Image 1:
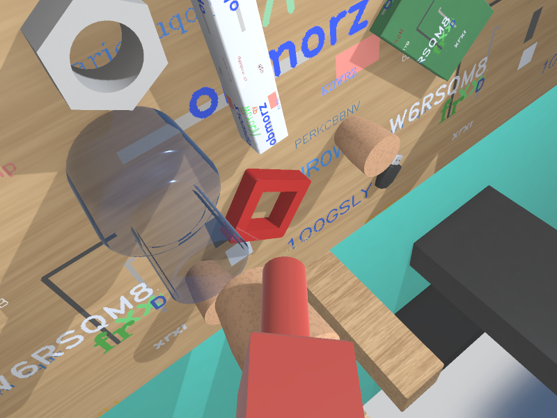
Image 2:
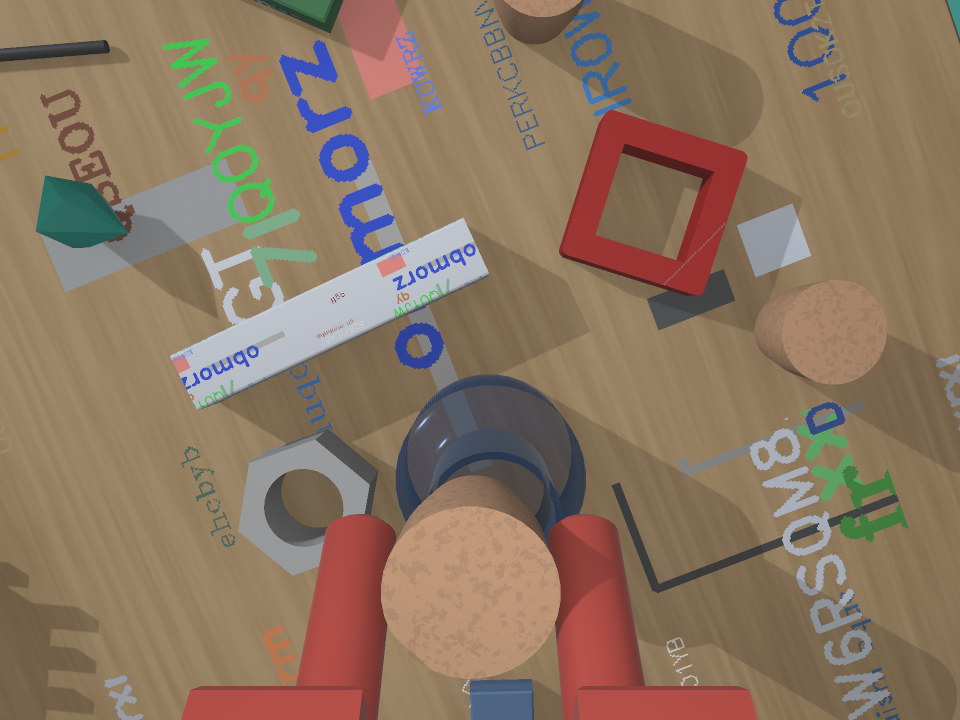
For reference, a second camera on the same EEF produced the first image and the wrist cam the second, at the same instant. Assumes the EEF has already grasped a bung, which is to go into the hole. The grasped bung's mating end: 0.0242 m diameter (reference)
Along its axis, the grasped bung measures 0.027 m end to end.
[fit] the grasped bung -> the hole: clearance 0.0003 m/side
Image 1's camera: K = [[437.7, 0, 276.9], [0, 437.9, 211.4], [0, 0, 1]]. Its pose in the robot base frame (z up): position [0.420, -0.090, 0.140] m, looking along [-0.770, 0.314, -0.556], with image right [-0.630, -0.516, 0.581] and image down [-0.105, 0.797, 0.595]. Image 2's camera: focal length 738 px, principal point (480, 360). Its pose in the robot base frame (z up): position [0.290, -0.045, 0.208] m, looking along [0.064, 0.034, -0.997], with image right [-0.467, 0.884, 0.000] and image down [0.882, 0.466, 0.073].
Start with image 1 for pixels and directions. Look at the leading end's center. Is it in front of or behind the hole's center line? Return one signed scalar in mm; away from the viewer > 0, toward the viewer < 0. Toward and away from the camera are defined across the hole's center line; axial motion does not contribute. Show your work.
Image 1: leading end at (245, 292), hole at (211, 271)
Image 2: leading end at (474, 528), hole at (493, 520)
Let g be the gap along the axis, d the offset away from image 1's camera, and s the offset to the right in image 1
s ≈ 4.2 mm
In image 1 it looks 10.8 mm out along the axis: 0.83 g + 0.55 d - 0.01 s = 10.8
In image 2 it looks -3.5 mm across the axis (right is positive): 0.92 d - 0.4 s = -3.5
Solving: g = 14.4 mm, d = -2.0 mm
So: -2.0
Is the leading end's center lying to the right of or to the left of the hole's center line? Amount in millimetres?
Right, 4.2 mm
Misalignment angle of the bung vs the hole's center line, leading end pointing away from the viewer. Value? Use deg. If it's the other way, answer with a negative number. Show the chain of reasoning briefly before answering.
If it were straight, the bung would be seen about 61° from end-on
It's seen about 60° from end-on
Its back end leans 61 - 60 = 1° toward the viewer, so its leading end points away from the viewer
So: 1
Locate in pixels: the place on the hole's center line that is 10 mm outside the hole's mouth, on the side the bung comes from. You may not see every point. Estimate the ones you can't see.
(227, 293)
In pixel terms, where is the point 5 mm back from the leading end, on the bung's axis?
(254, 304)
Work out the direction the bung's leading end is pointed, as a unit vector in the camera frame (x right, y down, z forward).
[-0.55, -0.60, 0.58]
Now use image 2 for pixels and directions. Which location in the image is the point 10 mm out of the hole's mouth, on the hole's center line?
(494, 536)
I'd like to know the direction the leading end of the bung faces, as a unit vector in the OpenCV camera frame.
[0.01, -0.12, 0.99]
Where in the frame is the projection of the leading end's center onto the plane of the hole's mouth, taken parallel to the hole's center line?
(474, 506)
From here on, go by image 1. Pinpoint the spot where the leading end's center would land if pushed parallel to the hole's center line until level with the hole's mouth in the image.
(220, 259)
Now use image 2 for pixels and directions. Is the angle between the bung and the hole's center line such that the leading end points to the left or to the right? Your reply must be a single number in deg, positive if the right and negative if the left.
1
